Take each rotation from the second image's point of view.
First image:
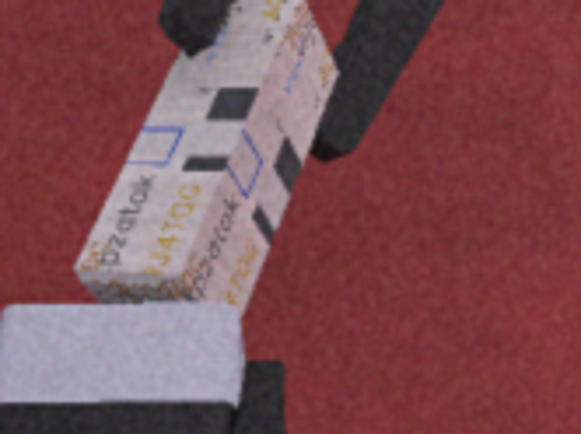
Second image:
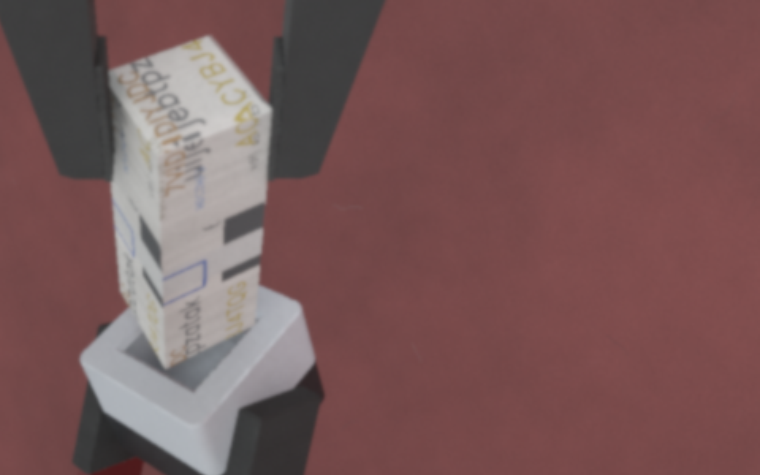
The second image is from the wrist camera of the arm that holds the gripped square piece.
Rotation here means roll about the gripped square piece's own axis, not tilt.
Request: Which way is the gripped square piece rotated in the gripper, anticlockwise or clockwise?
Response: Anticlockwise
